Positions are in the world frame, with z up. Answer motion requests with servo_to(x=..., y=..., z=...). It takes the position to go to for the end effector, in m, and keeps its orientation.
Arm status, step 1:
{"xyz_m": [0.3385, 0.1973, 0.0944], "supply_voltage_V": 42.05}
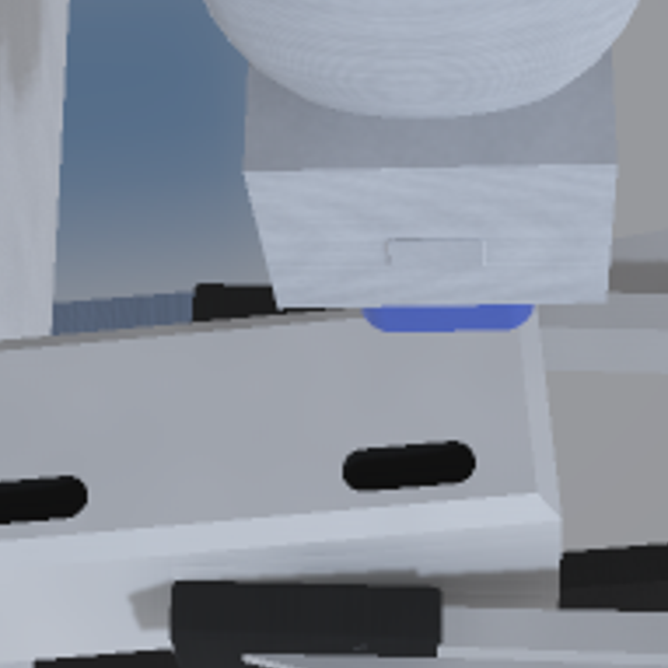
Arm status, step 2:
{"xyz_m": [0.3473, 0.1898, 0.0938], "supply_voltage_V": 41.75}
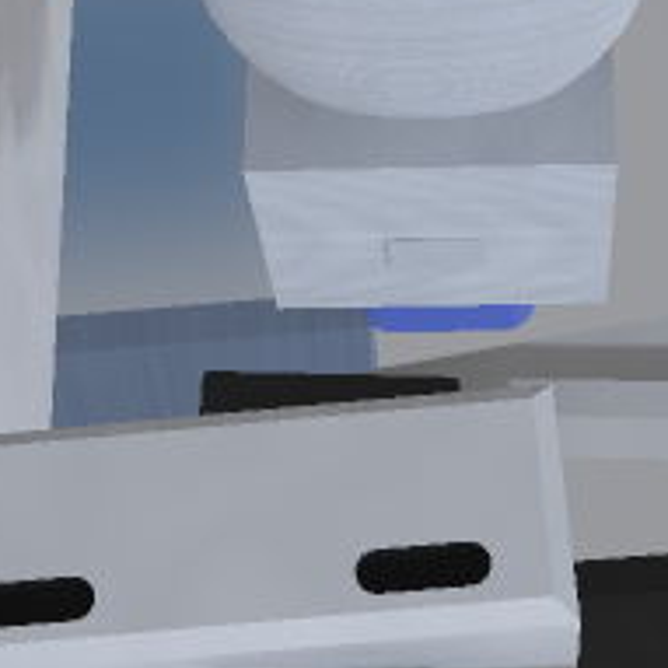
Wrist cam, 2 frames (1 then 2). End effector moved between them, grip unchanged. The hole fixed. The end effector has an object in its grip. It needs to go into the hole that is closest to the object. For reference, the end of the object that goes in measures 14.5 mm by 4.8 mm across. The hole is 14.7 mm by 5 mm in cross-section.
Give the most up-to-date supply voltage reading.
41.75 V

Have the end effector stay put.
servo_to(x=0.3473, y=0.1898, z=0.0938)
